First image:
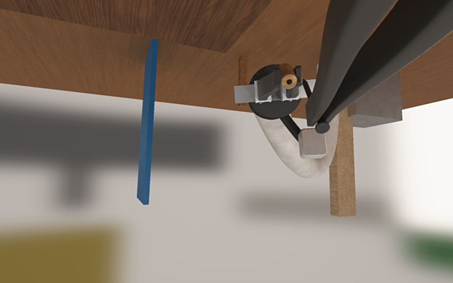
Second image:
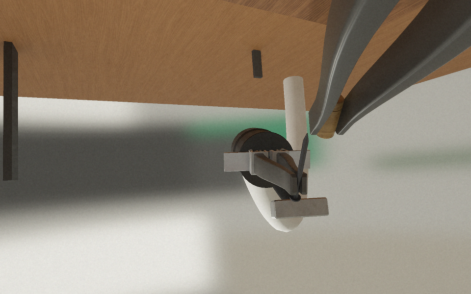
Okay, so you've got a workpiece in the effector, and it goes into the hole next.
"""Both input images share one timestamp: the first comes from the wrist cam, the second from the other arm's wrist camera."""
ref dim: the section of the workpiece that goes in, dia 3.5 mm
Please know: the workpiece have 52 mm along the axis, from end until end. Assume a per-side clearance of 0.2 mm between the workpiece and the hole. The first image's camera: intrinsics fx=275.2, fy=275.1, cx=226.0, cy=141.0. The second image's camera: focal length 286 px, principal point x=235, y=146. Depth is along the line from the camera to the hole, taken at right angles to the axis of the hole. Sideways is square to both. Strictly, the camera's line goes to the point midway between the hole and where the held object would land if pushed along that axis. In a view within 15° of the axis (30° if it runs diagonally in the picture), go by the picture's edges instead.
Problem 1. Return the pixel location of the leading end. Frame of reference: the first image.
x=303, y=79
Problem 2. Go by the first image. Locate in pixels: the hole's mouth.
x=289, y=81
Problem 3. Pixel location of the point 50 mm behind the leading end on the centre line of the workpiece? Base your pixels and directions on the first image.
x=321, y=126
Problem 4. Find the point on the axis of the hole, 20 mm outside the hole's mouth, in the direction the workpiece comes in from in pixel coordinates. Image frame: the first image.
x=293, y=93
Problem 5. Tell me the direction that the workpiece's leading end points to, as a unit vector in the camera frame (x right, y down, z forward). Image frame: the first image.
[0.01, -0.67, 0.74]
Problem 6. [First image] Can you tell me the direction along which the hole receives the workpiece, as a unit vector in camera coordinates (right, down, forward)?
[0.05, -0.56, 0.83]
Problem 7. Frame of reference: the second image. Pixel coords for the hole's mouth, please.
x=324, y=133
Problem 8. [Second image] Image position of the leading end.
x=307, y=133
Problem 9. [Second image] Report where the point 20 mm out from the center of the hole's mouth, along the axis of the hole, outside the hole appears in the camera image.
x=317, y=157
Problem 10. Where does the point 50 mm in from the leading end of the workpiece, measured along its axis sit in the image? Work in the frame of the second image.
x=295, y=195
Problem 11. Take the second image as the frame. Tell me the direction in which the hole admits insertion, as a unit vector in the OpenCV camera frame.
[-0.01, -0.73, -0.69]
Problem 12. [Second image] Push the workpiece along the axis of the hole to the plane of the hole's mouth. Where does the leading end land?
x=307, y=131
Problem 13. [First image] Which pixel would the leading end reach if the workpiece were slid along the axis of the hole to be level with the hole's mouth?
x=302, y=78
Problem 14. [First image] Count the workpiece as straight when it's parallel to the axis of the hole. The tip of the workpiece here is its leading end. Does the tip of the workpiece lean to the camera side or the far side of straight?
It leans to the camera side, by 9°.
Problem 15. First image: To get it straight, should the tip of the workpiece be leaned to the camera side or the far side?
Lean it 9° to the far side.
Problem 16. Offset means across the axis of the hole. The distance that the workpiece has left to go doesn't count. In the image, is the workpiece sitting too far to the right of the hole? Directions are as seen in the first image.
Yes
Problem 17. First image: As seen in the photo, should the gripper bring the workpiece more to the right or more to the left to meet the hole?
It should bring it more to the left.
